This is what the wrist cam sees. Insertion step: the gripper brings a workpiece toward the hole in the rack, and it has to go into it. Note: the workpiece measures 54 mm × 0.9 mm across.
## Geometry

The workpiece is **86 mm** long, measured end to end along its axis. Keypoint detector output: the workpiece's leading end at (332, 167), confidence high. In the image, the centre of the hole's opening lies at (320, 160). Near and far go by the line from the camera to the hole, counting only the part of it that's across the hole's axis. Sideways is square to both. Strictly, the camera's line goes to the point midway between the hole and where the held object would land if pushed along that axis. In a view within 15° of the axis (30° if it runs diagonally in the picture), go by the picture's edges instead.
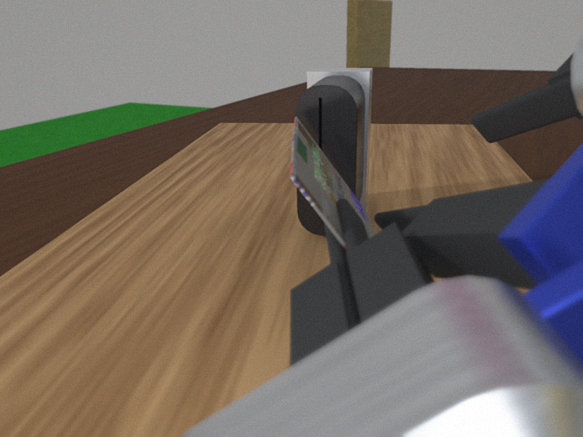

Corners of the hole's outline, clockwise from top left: (318, 99), (322, 99), (322, 216), (319, 215)
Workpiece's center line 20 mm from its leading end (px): (335, 180)
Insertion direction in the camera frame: [0.22, -0.36, 0.90]
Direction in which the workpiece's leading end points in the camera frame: [0.02, -0.36, 0.93]
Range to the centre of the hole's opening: 22.7 cm
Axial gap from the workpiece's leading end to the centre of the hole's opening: 4.3 mm
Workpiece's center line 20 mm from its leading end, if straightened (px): (325, 181)
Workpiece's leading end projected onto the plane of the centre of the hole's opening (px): (334, 164)
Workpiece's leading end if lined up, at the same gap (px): (318, 162)
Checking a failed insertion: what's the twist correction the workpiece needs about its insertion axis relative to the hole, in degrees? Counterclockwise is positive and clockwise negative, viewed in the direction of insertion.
-35°
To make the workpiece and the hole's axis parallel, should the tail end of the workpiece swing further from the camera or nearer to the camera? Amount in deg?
6° further
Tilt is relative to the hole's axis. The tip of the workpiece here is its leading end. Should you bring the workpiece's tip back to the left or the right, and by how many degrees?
The right, 10°
